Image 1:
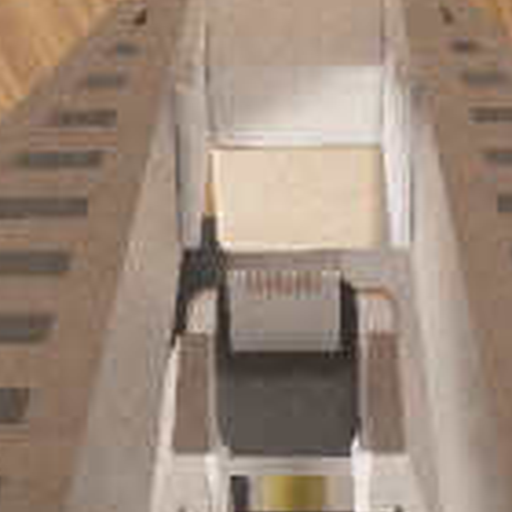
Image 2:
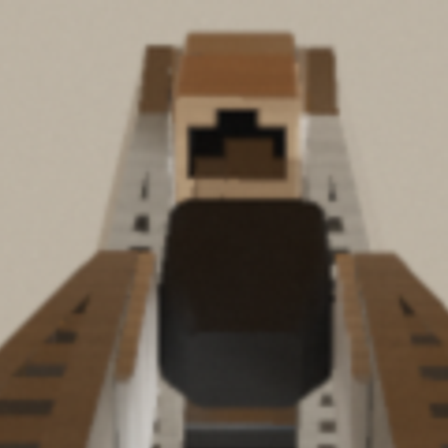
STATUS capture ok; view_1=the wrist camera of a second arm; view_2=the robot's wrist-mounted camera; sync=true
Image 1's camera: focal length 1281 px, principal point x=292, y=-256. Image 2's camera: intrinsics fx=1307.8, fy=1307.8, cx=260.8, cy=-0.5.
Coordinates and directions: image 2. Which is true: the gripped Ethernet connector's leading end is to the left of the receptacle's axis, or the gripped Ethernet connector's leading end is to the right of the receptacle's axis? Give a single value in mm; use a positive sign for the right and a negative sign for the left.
2

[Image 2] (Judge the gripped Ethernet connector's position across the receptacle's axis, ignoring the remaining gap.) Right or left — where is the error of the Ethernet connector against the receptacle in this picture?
Right
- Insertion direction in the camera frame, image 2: [0.00, -0.25, 0.97]

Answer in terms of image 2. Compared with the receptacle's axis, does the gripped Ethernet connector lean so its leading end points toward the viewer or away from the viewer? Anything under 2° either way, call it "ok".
Toward

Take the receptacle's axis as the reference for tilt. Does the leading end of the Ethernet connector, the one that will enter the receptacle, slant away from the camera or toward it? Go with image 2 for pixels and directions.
toward
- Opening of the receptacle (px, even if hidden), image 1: x=297, y=184
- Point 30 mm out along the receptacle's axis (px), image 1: x=300, y=342
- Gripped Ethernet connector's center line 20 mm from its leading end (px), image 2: x=246, y=276
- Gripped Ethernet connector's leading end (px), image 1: x=283, y=240

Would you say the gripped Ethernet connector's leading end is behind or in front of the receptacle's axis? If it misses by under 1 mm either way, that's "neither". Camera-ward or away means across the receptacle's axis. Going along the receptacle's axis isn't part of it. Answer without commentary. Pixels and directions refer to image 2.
neither
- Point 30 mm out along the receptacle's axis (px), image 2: x=231, y=267
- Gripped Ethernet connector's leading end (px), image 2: x=249, y=185
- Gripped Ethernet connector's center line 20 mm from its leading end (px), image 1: x=287, y=350
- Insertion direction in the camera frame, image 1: [-0.01, -0.80, -0.60]

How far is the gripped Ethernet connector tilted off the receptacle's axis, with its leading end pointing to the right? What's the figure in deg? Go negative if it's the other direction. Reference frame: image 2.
0
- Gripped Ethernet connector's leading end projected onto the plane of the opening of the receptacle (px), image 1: x=282, y=185
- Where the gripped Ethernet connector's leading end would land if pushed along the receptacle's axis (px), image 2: x=249, y=153
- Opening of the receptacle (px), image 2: x=236, y=153
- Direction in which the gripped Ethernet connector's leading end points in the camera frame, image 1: [-0.02, -0.83, -0.56]

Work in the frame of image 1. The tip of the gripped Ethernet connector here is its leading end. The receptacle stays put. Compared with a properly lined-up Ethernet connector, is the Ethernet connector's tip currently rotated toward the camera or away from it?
The tip is rotated 3° away from the camera.

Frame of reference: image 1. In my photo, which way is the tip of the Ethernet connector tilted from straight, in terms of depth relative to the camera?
Away from the camera
